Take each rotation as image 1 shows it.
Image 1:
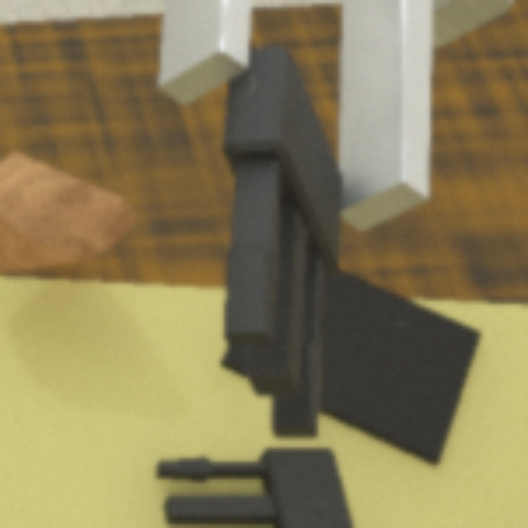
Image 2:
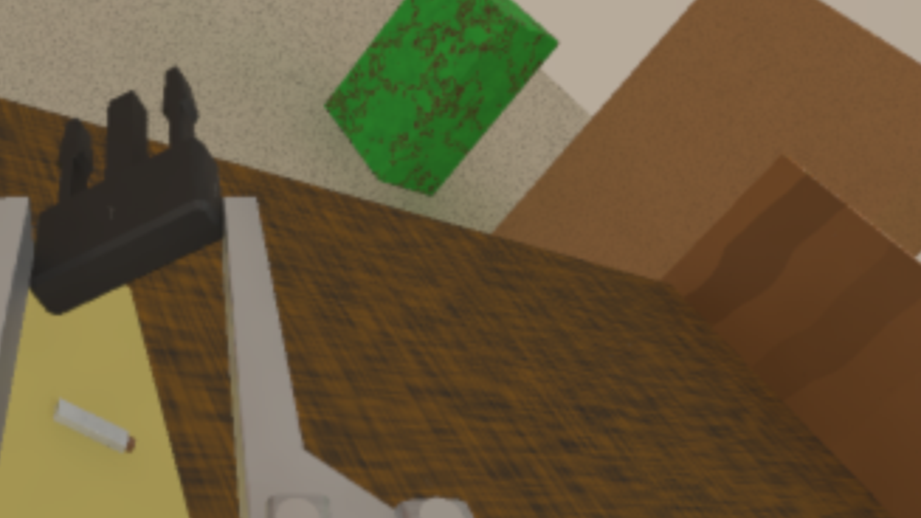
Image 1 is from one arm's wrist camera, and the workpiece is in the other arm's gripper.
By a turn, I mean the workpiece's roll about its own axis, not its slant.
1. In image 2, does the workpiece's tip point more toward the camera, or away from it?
away

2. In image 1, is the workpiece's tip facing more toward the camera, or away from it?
toward

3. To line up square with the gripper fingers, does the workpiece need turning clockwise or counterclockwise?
counterclockwise
